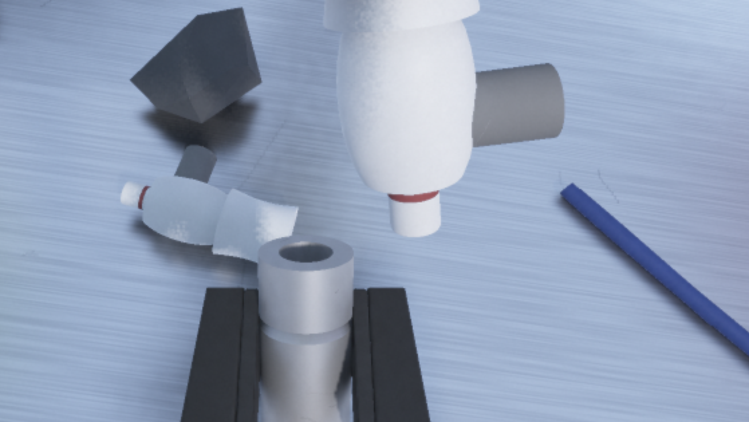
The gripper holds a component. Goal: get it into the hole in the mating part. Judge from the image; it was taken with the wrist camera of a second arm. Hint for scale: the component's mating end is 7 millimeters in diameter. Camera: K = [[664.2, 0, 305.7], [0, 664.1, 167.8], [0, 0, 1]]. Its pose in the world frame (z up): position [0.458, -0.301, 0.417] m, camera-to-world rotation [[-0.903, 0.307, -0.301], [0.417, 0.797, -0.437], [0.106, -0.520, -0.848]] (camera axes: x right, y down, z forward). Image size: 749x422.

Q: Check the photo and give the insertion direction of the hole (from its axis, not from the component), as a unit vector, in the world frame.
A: [0.22, 0.66, -0.72]
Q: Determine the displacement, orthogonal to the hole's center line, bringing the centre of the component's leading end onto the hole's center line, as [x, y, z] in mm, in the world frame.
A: [14.5, -5.6, -0.7]
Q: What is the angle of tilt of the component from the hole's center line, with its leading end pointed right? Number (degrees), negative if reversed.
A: 7
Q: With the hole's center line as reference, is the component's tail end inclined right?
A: no
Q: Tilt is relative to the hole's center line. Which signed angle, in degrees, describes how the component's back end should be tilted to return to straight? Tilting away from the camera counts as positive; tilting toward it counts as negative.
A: +8°
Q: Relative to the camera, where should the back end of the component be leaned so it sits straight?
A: Away from the camera
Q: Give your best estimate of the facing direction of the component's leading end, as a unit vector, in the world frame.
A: [0.06, 0.63, -0.78]
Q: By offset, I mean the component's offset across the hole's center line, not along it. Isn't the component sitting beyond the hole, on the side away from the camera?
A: Yes
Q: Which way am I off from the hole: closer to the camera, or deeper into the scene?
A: Deeper into the scene.
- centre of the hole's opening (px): [305, 251]
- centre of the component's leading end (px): [415, 225]
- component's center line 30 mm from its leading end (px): [399, 11]
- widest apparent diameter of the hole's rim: 55 px
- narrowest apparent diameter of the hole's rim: 21 px
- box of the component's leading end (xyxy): [390, 214, 440, 237]
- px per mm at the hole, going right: 7.1
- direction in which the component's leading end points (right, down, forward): [0.13, 0.92, 0.37]
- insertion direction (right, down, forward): [0.00, 0.97, 0.25]
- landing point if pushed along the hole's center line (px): [414, 248]
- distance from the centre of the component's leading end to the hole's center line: 15.5 mm
